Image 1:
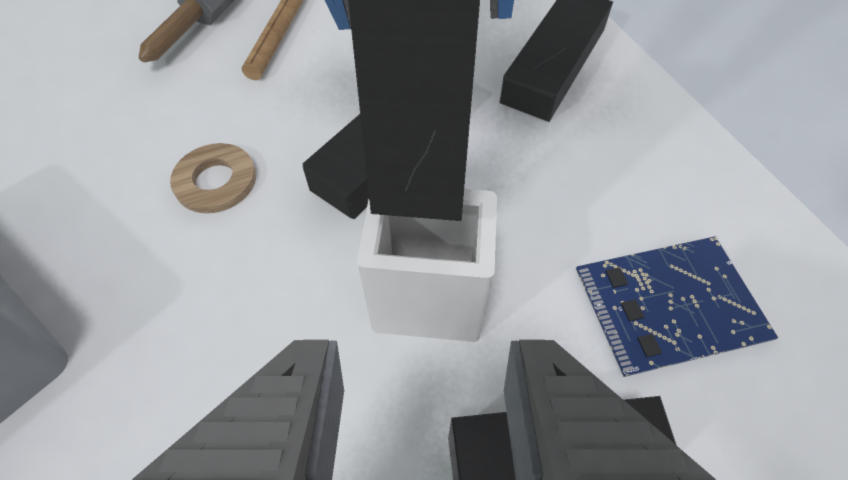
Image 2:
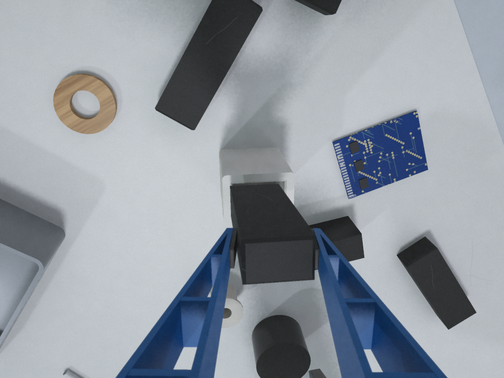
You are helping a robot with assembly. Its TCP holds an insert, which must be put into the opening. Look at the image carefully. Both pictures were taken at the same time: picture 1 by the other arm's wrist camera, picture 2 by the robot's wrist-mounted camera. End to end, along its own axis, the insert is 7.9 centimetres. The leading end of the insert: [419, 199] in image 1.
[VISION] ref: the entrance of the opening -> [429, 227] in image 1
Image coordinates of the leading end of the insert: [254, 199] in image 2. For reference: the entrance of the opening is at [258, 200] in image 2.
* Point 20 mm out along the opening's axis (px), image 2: [263, 215]
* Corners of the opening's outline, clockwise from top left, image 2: [232, 184], [284, 181], [284, 214], [233, 217]
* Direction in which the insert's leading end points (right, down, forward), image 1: [0.00, 0.64, 0.77]
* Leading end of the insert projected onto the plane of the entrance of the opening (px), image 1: [419, 215]
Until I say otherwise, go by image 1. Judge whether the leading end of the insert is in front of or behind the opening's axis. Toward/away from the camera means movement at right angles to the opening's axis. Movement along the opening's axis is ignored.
Behind
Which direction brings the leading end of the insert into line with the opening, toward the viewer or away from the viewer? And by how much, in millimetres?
Toward, 4.4 mm
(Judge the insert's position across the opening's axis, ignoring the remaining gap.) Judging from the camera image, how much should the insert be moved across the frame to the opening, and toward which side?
3.1 mm toward the right
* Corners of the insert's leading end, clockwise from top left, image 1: [383, 178], [460, 184], [457, 220], [375, 214]
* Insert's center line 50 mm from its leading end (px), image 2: [267, 232]
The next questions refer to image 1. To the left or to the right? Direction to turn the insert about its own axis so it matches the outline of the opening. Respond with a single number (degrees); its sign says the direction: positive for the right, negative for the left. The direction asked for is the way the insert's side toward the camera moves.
0
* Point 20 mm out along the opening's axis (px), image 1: [430, 186]
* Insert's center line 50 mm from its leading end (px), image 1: [418, 42]
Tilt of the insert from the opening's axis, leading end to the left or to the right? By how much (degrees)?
0 degrees
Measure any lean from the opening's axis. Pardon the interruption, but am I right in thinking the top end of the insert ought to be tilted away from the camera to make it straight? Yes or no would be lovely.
No
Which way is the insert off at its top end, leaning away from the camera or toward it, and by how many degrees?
Away from the camera, 8°
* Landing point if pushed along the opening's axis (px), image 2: [252, 193]
